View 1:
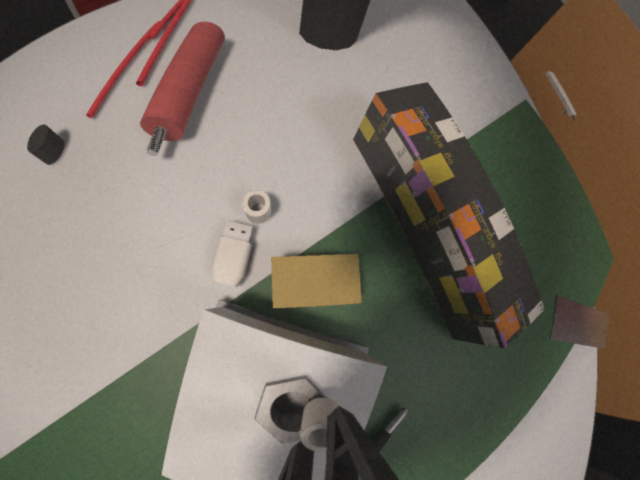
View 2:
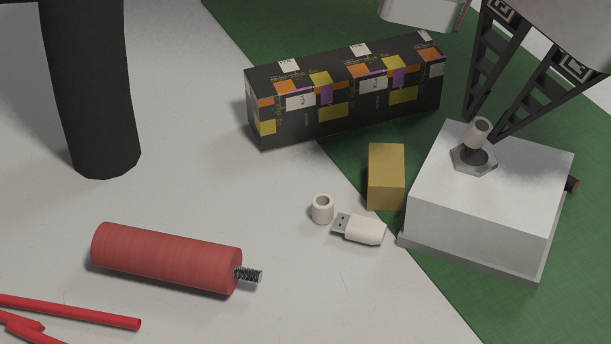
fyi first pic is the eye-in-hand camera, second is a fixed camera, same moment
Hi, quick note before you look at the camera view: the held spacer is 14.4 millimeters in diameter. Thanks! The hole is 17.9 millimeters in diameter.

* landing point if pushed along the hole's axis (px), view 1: [321, 408]
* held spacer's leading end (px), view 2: [472, 139]
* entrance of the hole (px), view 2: [474, 156]
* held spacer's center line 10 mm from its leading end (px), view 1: [322, 429]
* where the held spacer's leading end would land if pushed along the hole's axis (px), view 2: [471, 144]

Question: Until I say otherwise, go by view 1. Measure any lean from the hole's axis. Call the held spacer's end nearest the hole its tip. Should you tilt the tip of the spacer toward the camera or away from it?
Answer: away

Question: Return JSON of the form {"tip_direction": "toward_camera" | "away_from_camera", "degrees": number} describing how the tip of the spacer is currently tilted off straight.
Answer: {"tip_direction": "toward_camera", "degrees": 12}
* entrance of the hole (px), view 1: [293, 412]
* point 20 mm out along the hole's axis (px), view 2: [478, 132]
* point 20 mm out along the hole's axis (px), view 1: [296, 435]
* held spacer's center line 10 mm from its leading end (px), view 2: [478, 130]
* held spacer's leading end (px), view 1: [323, 412]
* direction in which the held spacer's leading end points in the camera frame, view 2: [-0.21, 0.54, 0.82]
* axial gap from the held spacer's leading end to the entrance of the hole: 4.1 mm

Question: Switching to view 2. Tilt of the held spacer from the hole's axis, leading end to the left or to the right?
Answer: left

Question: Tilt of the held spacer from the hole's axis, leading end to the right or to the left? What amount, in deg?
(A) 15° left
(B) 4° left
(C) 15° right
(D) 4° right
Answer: A

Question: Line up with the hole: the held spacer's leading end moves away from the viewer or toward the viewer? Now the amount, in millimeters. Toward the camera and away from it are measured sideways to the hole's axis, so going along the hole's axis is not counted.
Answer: 10.6 mm toward

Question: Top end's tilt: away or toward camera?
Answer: toward
